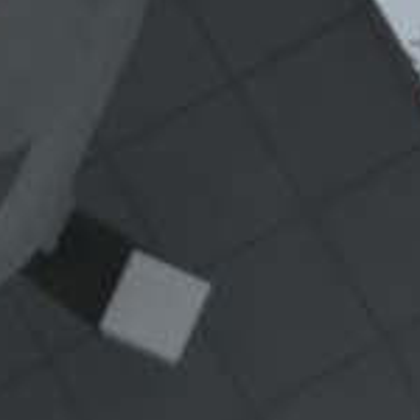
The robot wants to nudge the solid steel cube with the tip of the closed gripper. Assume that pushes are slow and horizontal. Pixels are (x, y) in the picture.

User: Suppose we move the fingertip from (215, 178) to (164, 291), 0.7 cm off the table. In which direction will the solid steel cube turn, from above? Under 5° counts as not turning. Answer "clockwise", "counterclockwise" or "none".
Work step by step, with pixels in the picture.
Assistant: In the picture, it goes mostly down.
The center of mass is at (155, 310).
The push's line passes through the center of mass.
Pushing down, through the center of mass, slides it with almost no turn.
Answer: none
